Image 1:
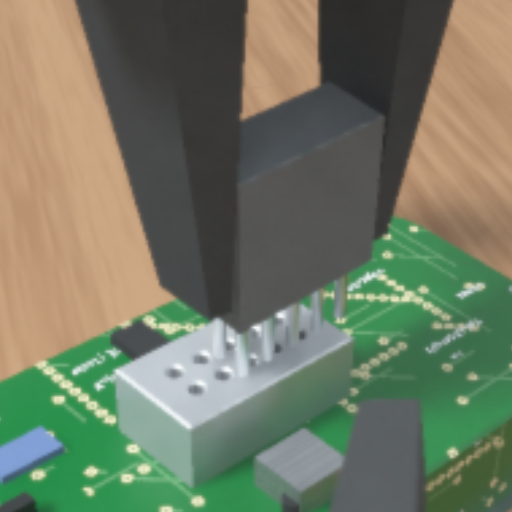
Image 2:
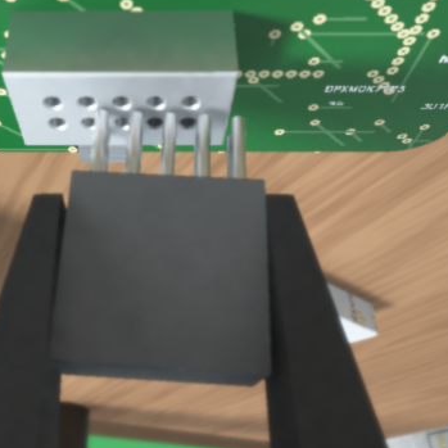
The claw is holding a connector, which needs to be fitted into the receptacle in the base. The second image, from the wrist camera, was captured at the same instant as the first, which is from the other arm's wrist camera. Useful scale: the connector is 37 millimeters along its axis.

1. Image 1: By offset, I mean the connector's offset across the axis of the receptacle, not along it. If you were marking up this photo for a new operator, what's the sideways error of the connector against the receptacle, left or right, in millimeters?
Right, 6.6 mm
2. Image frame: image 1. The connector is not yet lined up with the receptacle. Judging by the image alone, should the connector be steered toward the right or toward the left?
Toward the left
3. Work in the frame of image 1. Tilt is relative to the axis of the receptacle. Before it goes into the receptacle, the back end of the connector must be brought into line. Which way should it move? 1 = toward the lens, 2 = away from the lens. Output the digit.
2
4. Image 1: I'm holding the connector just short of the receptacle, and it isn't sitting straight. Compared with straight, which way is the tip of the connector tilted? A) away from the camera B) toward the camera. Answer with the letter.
A
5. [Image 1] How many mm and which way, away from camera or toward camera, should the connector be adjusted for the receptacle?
3.5 mm toward the camera.
